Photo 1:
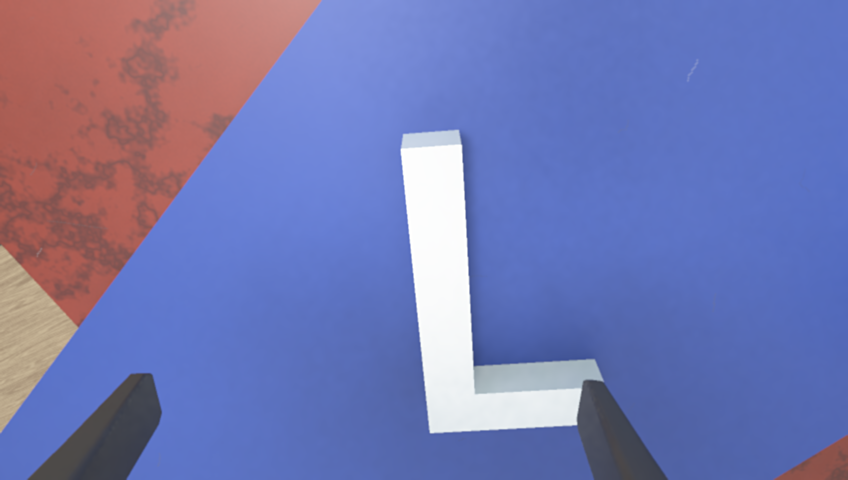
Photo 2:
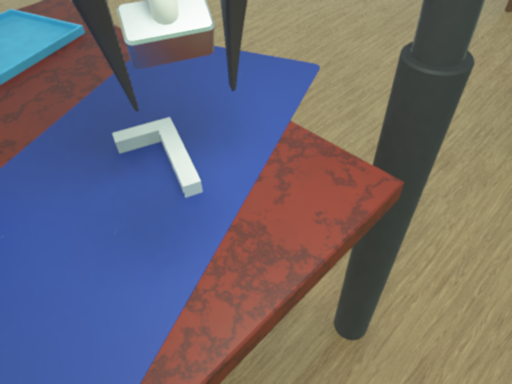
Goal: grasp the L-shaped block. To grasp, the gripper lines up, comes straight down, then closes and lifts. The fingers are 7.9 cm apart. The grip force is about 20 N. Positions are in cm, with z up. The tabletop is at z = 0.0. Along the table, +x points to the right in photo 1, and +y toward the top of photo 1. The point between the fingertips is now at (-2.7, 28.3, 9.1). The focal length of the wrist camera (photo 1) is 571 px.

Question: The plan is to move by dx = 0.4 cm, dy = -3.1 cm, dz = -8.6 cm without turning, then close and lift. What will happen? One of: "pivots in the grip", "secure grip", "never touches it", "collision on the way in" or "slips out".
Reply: secure grip

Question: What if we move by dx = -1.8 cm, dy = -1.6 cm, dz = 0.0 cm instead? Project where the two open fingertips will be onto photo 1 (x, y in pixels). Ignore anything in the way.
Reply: (82, 456) and (477, 462)

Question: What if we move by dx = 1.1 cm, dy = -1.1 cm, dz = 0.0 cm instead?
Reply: (224, 436) and (628, 443)
